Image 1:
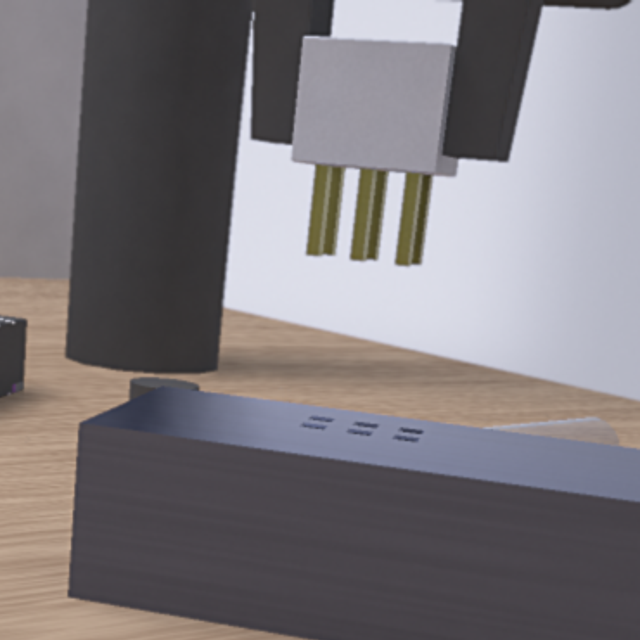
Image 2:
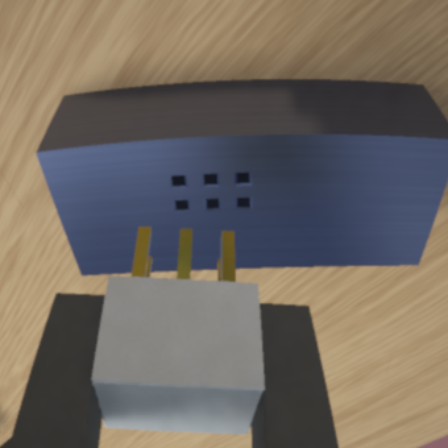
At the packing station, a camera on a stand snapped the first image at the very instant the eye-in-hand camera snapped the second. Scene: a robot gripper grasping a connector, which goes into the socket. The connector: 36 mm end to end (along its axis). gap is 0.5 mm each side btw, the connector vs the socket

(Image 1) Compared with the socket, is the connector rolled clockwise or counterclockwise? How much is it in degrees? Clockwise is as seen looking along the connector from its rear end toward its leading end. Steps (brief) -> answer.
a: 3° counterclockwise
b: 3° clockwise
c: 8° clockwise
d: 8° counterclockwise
Across its leading end, its midline runs from (314, 254) to (415, 266)
Matched to the socket, that would run from (312, 255) to (416, 265)
So it's rolled about 8° clockwise
=> c
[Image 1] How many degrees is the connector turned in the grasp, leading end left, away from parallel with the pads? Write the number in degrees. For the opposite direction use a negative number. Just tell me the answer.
0
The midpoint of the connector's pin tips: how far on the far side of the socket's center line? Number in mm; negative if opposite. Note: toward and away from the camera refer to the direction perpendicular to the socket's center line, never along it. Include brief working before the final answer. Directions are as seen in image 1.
Image 1: leading end at (364, 260), socket at (362, 428)
Image 2: leading end at (185, 247), socket at (211, 192)
Let g be the gap along the axis, d the offset away from image 1's camera, and s the offset to the right in image 1
s ≈ -3.3 mm
In image 1 it looks 29.3 mm out along the axis: 0.98 g + 0.18 d = 29.3
In image 2 it looks 10.9 mm out along the axis: 0.63 g - 0.76 d - 0.15 s = 10.9
Solving: g = 28.1 mm, d = 9.6 mm
=> 9.6
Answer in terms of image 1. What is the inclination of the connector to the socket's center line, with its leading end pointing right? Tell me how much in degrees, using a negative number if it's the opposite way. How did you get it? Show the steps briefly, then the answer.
Leading end at (364, 260)
30 mm back along its center line: (385, 81)
If it were straight, that would be at (385, 81)
The difference has a component of 0.0 px right
At about 5.91 px/mm, that's 0.0 / 5.91 = 0.0 mm
Its rear end leans asin(0.0 / 30) = 0° that way
=> 0
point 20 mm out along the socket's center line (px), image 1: (376, 313)
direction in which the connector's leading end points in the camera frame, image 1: [-0.09, 0.96, 0.26]
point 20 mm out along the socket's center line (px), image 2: (211, 249)
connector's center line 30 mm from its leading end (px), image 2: (178, 379)
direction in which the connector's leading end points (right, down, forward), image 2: [0.01, -0.81, 0.59]
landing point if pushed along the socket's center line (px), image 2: (190, 164)
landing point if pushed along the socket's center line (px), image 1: (345, 417)
